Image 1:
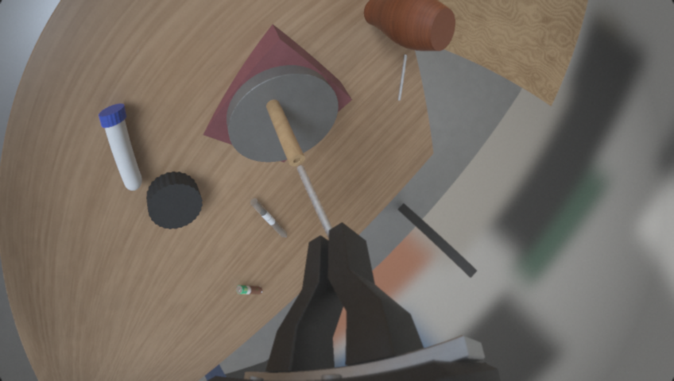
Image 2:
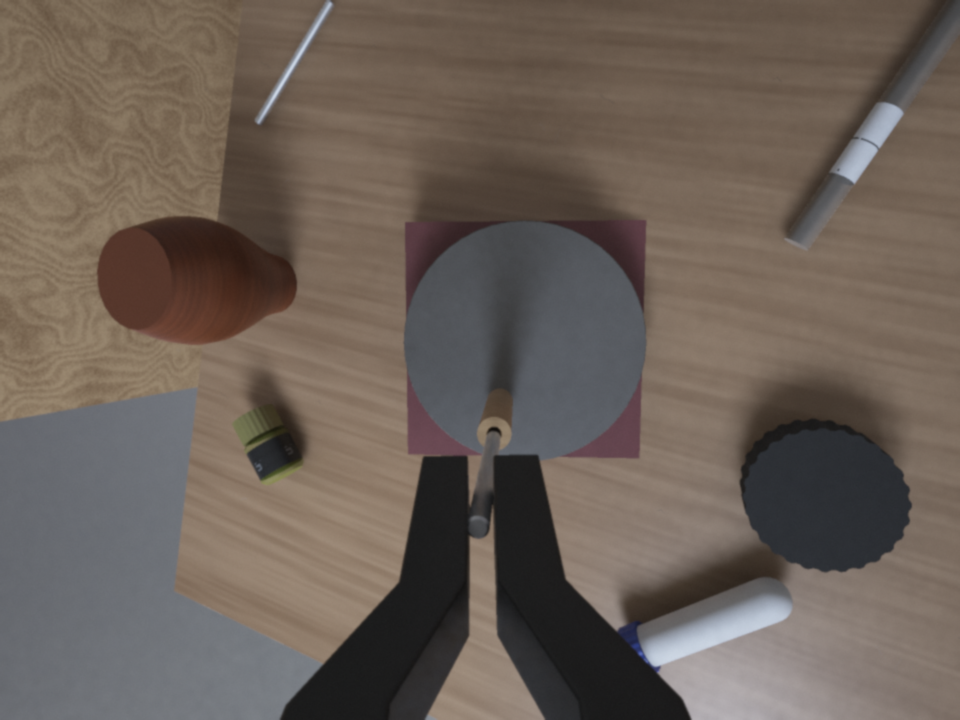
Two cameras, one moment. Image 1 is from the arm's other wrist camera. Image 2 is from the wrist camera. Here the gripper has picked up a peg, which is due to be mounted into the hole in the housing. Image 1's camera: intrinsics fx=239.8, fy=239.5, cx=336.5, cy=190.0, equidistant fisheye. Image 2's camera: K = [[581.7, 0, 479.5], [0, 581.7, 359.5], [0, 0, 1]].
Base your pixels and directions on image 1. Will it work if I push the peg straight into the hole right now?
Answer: Yes. It's lined up and straight, so push it straight in.
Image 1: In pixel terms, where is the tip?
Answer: (299,167)
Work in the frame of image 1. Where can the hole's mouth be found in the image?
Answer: (297,160)
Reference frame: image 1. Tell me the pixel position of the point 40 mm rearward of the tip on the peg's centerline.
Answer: (328,228)
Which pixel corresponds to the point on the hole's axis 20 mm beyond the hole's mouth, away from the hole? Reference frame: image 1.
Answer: (309,188)
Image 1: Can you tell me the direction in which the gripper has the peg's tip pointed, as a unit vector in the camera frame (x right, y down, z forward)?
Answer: [-0.42, -0.80, 0.43]
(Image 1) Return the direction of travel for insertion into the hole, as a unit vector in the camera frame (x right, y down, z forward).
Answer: [-0.42, -0.80, 0.42]
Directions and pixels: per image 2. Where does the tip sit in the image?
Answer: (493,438)
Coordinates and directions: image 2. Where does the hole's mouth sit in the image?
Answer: (494,433)
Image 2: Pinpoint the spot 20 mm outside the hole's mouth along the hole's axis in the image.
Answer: (491,451)
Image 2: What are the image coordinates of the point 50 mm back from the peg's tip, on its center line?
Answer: (482,499)
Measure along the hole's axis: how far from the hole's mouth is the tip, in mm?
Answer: 5.0 mm
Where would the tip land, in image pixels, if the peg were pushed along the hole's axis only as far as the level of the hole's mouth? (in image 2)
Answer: (494,434)
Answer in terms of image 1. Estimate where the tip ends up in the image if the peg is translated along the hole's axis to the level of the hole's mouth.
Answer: (297,160)
